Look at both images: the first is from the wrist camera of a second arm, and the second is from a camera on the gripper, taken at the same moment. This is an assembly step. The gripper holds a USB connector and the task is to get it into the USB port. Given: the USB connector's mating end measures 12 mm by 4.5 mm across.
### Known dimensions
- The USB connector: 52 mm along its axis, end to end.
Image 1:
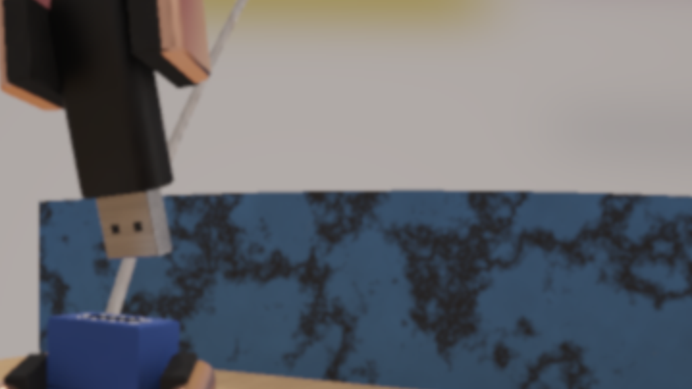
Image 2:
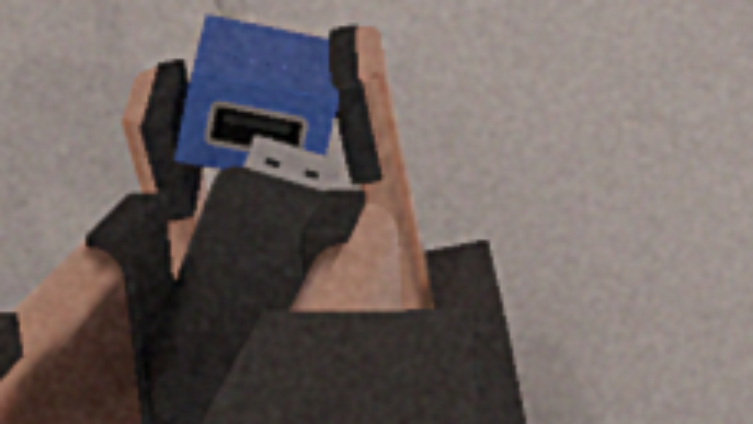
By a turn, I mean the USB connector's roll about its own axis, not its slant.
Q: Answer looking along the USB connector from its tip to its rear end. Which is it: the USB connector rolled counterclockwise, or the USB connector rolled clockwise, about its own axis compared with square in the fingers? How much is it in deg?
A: Counterclockwise, 20 degrees

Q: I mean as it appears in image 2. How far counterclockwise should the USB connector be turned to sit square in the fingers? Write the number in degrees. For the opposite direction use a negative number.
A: +20

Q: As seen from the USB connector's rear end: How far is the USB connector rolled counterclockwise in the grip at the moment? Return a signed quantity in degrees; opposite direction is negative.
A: -20

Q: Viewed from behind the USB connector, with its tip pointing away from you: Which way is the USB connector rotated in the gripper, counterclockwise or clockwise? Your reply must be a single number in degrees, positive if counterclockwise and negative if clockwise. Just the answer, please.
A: -20
